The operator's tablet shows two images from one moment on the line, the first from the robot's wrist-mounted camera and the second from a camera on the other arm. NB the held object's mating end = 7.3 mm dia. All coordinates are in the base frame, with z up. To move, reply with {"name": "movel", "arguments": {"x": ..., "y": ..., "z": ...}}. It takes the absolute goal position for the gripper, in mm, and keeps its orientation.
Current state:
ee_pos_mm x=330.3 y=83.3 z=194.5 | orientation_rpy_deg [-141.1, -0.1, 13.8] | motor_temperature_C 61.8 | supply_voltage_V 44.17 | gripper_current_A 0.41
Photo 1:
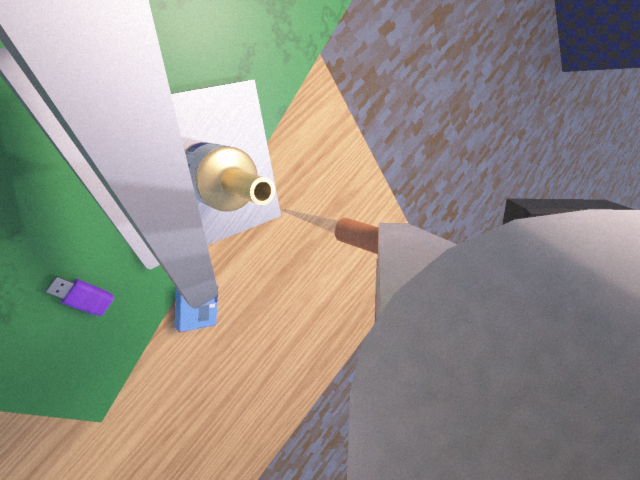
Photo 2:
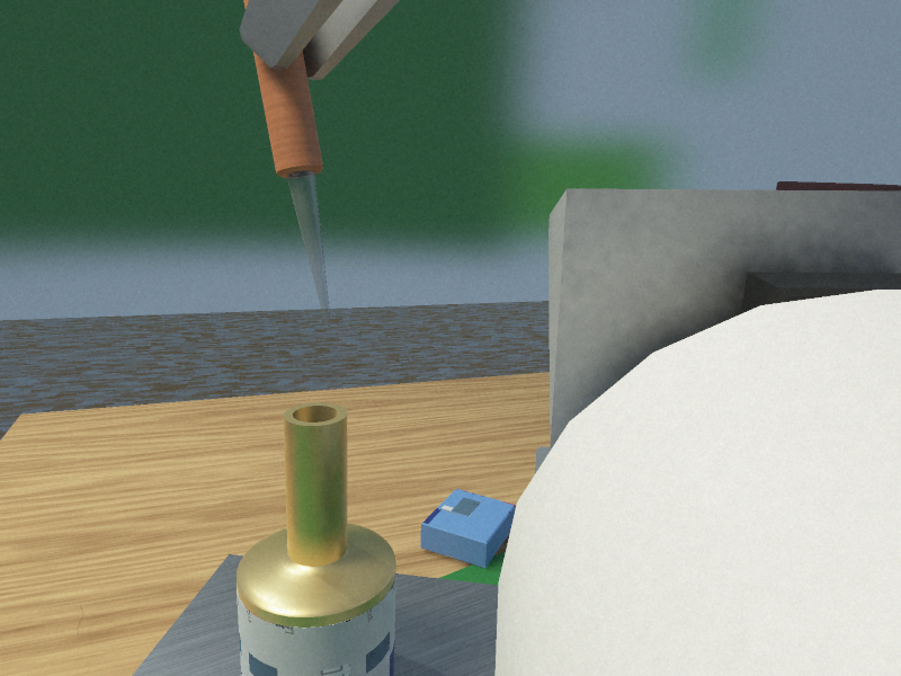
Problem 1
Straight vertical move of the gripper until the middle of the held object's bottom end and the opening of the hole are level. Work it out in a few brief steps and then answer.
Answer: Now at x=330.3 y=83.3 z=194.5
Move by x=0.0 y=0.0 z=-23.0
x: 330.3 + 0.0 = 330.3
y: 83.3 + 0.0 = 83.3
z: 194.5 - 23.0 = 171.5
So: {"name": "movel", "arguments": {"x": 330.3, "y": 83.3, "z": 171.5}}
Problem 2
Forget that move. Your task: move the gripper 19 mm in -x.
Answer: {"name": "movel", "arguments": {"x": 311.3, "y": 83.3, "z": 194.5}}
